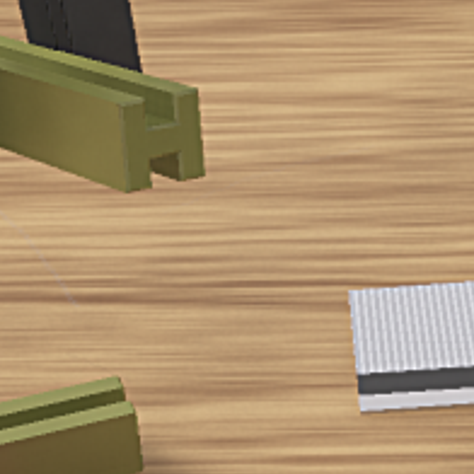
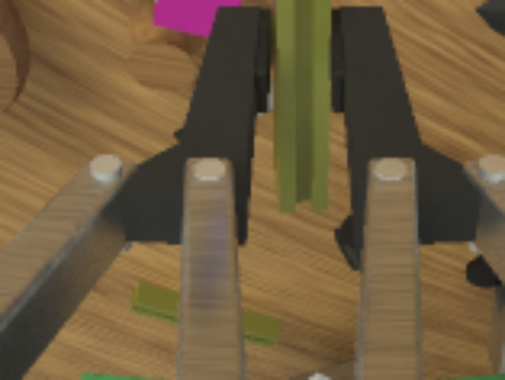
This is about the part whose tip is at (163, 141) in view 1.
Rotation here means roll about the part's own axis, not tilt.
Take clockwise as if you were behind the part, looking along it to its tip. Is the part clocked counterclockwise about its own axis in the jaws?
Yes

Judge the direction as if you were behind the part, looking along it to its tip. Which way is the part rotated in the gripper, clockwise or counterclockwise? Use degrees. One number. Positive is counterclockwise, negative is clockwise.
8

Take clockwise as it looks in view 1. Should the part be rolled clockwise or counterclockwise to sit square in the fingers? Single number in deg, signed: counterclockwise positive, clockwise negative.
8

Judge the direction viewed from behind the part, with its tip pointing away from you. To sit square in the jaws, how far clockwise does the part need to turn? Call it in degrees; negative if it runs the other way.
8
